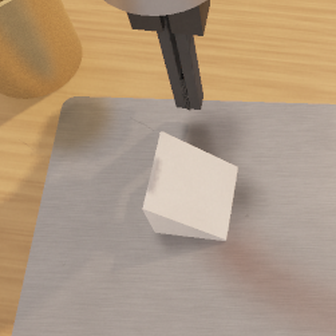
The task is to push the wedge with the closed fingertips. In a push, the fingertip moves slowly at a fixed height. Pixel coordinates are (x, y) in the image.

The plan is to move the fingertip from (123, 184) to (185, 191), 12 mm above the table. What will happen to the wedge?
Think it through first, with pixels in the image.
In the image, it goes mostly right.
The center of mass is at (184, 190).
The push's line passes through the center of mass.
Pushing right, through the center of mass, slides it with almost no turn.
Answer: It slides along with almost no turn.
